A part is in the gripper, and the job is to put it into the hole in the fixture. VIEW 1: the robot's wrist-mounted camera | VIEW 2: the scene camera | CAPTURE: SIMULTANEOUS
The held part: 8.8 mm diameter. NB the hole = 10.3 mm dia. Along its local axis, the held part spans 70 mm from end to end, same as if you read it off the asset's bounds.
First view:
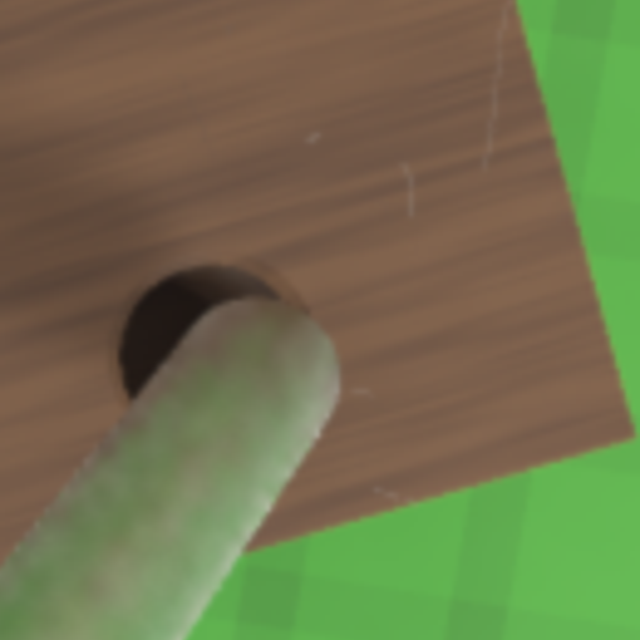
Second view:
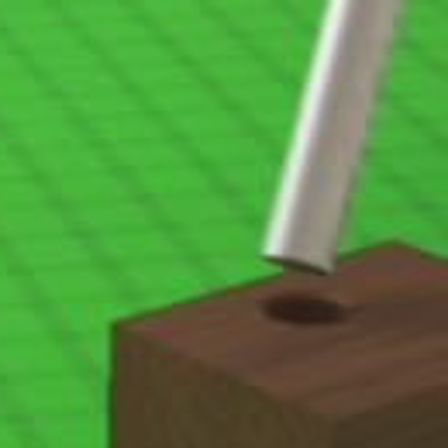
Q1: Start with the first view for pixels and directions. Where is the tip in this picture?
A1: (258, 375)

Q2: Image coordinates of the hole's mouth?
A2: (213, 355)

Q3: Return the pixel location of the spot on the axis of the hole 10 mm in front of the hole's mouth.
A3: (253, 347)

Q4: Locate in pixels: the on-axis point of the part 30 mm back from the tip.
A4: (116, 571)

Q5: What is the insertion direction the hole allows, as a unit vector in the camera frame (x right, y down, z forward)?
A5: [0.00, -0.05, 1.00]

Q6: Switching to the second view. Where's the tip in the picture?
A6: (295, 265)

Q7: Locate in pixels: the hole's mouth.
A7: (308, 308)

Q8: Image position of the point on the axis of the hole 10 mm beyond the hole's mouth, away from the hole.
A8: (312, 230)

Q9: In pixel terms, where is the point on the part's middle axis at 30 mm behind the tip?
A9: (357, 28)

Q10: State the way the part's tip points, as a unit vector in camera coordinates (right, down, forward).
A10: [-0.28, 0.96, -0.09]

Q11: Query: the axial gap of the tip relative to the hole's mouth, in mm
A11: 5 mm

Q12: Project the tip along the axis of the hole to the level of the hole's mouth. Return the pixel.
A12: (293, 305)

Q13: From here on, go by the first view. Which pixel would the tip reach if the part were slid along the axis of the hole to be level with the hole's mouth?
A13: (237, 379)

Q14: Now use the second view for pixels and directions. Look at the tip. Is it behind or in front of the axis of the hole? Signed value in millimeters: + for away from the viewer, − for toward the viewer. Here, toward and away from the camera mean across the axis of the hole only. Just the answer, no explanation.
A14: 1

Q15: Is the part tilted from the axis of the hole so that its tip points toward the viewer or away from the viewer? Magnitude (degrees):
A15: Toward, 30 deg

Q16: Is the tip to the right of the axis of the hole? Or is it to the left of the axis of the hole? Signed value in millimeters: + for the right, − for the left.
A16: -2

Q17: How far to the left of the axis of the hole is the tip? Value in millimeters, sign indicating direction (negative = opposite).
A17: 2

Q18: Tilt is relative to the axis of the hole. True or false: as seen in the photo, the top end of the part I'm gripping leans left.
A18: False

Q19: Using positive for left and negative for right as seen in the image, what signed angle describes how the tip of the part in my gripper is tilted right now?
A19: 12°

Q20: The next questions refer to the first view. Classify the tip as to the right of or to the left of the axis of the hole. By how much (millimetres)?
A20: Right, 1 mm

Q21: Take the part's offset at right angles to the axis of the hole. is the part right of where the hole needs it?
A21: yes
